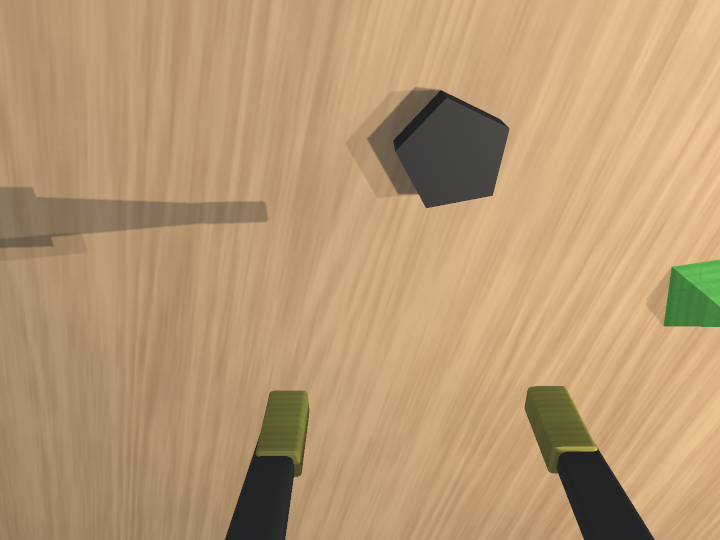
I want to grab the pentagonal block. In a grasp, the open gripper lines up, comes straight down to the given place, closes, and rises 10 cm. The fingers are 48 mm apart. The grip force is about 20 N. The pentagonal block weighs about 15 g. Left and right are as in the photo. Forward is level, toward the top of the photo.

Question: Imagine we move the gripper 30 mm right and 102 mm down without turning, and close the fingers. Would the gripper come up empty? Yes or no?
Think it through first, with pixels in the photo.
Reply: Open fingertips: (408, 217) and (529, 214)
Their height above the table: 8 mm
Way in: clear.
Between the pads: nothing. They close 4 mm to the side of it.
Answer: Yes

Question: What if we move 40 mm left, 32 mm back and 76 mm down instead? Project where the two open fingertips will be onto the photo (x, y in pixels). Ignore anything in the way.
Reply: (228, 320) and (352, 318)

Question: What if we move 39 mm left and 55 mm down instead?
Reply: (203, 276) and (354, 273)

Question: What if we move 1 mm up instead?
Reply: (308, 405) and (526, 401)

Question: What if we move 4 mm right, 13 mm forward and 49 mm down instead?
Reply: (334, 249) and (497, 246)

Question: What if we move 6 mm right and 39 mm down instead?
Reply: (340, 305) and (506, 301)

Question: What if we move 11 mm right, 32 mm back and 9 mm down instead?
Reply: (359, 465) and (539, 462)

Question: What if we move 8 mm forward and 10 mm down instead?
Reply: (312, 347) and (520, 343)
